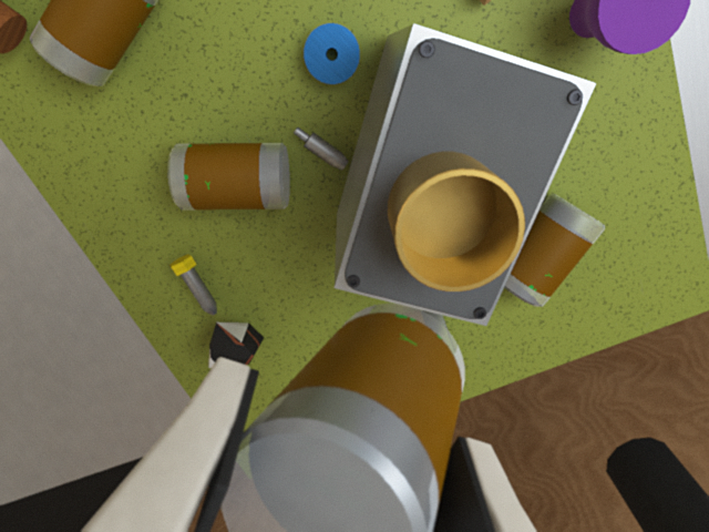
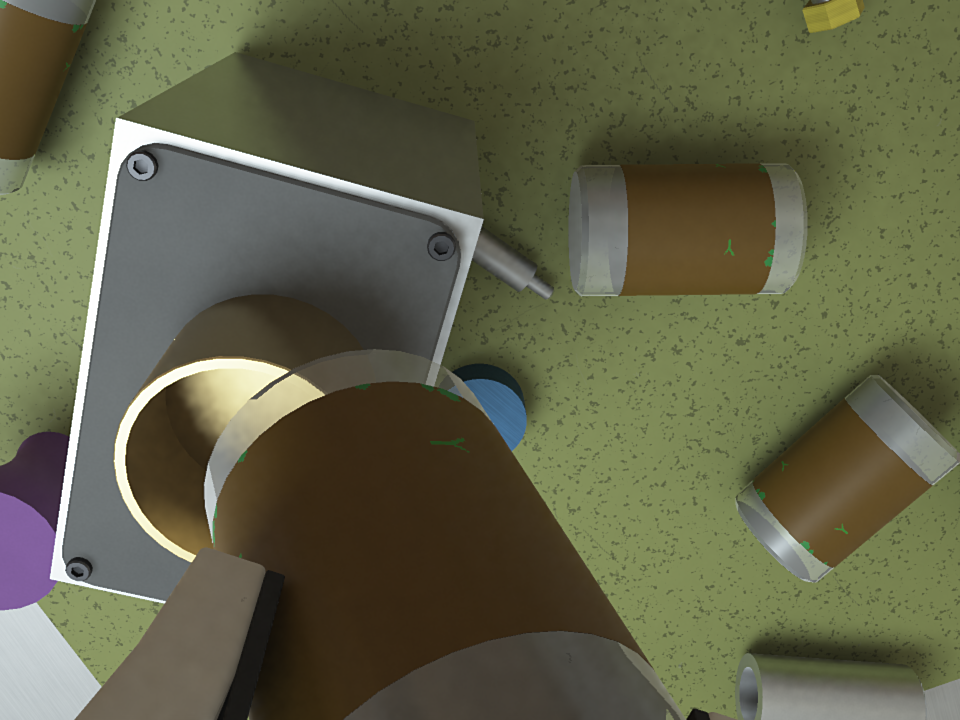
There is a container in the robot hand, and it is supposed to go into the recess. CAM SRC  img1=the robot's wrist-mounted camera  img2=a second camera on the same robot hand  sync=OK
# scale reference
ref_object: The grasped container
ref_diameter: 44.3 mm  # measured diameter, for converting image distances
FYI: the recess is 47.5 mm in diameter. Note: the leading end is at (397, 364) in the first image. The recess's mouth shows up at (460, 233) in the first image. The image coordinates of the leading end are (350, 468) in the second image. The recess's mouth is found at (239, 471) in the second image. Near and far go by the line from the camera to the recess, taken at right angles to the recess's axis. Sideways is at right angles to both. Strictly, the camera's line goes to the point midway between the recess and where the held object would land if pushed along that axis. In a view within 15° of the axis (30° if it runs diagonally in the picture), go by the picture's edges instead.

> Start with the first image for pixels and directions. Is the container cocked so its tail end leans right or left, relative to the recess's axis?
Left

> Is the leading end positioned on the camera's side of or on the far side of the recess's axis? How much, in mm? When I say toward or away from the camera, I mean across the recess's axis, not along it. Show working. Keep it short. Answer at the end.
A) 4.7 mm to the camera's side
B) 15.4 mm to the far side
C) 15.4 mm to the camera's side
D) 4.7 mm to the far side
The first image: leading end at (397, 364), recess at (460, 233)
The second image: leading end at (350, 468), recess at (239, 471)
Let g be the gap along the axis, d the offset away from the first image's camera, and s the offset to the right in the first image
s ≈ -37.7 mm
In the first image it looks 25.4 mm out along the axis: 0.4 g + 0.89 d + 0.21 s = 25.4
In the second image it looks -6.1 mm out along the axis: 0.53 g - 0.59 d + 0.61 s = -6.1
Solving: g = 49.0 mm, d = 15.4 mm
=> B

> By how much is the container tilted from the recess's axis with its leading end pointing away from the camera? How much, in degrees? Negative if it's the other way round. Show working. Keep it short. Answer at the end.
Leading end at (397, 364)
50 mm back along its center line: (349, 455)
If it were straight, that would be at (419, 487)
The difference has a component of 41.4 px towards the camera
At about 3.27 px/mm, that's 41.4 / 3.27 = 12.7 mm
Its tail end leans asin(12.7 / 50) = 15° that way, so its leading end points away from the camera
=> 15
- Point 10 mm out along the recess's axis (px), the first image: (465, 242)
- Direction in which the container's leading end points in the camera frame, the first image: [0.31, -0.24, 0.92]
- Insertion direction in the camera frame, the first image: [-0.02, -0.40, 0.92]
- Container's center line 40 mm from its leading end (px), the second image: (430, 660)
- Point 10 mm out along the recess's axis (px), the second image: (230, 496)
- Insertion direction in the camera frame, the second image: [-0.02, -0.40, 0.92]
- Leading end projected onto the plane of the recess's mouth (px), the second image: (374, 345)
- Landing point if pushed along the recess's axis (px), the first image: (385, 297)
